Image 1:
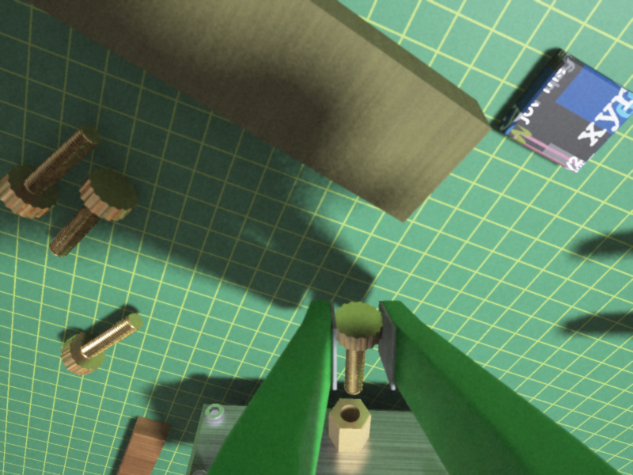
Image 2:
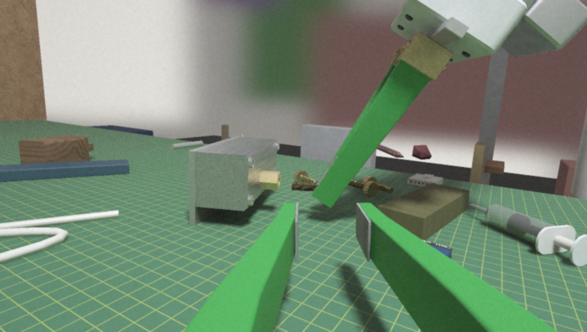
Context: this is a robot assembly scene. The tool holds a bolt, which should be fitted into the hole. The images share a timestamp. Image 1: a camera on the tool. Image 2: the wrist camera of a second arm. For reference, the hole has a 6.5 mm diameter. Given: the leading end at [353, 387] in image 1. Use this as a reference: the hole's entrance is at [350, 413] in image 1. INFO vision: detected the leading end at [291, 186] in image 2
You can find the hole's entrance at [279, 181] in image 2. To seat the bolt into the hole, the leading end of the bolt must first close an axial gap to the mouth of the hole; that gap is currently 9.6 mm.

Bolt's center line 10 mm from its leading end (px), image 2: [305, 187]
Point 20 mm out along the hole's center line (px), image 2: [306, 183]
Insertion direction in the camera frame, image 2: [-0.99, -0.07, 0.13]
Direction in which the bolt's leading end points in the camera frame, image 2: [-0.99, -0.06, 0.14]
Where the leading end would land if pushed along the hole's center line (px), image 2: [278, 185]
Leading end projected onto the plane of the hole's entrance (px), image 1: [352, 405]
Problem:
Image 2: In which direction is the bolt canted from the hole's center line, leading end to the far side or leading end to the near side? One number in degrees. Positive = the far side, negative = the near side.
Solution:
0.4
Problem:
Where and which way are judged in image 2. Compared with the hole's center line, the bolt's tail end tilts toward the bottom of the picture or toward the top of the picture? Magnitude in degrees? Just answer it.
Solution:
0.6° up
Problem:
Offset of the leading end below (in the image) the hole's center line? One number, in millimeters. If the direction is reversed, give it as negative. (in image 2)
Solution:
3.1
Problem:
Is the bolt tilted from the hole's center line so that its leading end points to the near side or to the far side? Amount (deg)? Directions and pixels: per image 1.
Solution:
0.7° to the far side
